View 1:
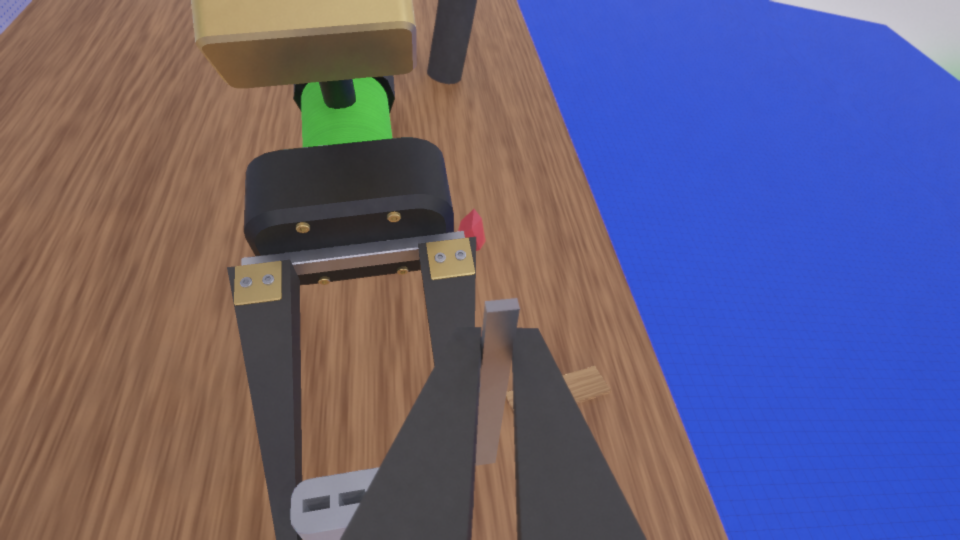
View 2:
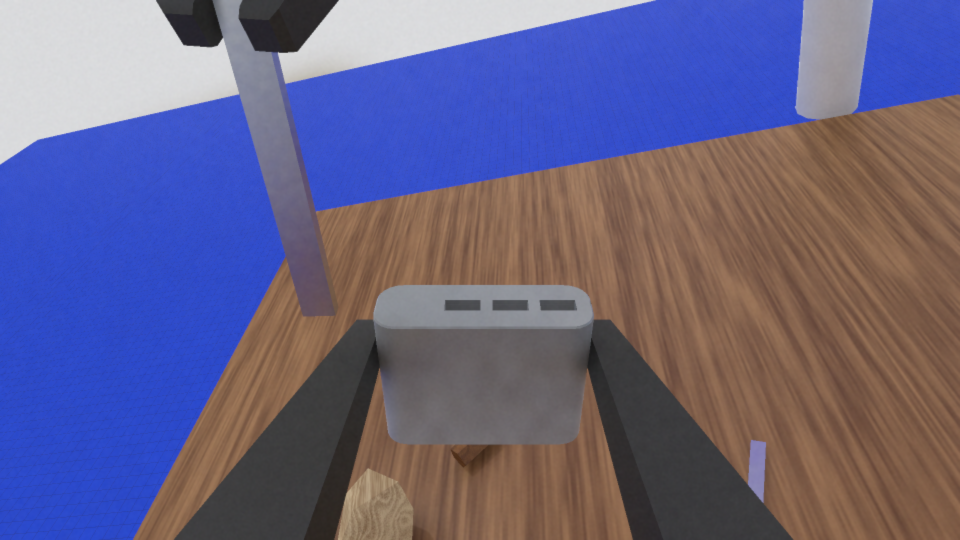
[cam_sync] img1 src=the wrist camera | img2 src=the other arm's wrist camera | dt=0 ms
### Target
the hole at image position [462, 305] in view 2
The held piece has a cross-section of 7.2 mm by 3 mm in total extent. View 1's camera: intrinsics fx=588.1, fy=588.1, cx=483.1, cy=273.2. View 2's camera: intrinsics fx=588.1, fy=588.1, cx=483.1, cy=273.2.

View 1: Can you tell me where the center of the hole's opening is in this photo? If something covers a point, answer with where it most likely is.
[387, 491]
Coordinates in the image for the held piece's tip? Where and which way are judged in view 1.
[483, 460]
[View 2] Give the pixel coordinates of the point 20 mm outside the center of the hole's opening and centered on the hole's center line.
[460, 227]
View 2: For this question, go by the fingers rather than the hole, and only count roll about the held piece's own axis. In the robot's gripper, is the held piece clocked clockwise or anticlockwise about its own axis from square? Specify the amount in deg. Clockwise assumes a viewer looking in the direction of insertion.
anticlockwise, 11°
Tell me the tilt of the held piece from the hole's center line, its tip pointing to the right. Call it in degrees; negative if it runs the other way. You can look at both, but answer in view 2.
+3
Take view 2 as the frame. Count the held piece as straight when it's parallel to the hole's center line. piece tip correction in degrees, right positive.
-3
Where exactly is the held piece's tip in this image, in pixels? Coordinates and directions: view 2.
[320, 311]
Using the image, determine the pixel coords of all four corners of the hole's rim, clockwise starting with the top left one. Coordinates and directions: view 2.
[445, 299], [480, 299], [480, 310], [444, 310]
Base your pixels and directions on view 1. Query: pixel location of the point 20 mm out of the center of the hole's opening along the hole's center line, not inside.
[379, 468]
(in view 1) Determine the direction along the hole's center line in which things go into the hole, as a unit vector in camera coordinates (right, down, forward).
[-0.01, 0.62, 0.78]
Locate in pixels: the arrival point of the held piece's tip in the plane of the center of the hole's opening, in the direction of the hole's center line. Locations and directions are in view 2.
[321, 316]
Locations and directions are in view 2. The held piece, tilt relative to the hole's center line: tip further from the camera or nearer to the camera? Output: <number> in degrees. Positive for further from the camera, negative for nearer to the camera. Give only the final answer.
+1
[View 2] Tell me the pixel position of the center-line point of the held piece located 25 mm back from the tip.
[294, 212]
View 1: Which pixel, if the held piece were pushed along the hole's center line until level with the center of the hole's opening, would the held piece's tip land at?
[483, 461]
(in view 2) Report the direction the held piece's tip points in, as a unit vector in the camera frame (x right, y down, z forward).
[0.04, 0.82, 0.58]
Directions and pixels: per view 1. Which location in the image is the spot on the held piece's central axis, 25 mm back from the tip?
[487, 424]
